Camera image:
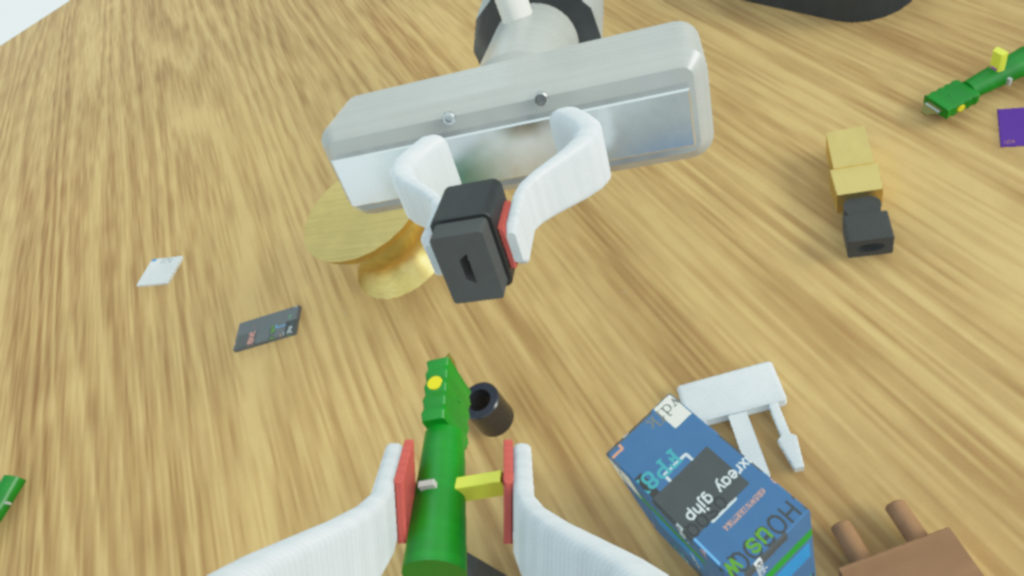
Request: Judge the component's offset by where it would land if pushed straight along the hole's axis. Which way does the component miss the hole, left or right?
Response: right
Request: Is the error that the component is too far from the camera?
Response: Yes
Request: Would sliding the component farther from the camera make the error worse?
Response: Yes
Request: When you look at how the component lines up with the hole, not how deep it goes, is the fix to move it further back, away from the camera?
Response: No
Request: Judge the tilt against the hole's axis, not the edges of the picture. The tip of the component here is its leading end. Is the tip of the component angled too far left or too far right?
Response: Too far left
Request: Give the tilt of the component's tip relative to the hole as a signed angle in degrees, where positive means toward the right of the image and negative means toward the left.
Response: -9.4°
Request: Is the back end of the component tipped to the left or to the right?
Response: right
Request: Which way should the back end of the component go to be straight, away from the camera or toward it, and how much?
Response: Toward the camera, 4.7 degrees.
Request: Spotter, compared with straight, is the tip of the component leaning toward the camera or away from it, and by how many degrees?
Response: Toward the camera, 4.7°
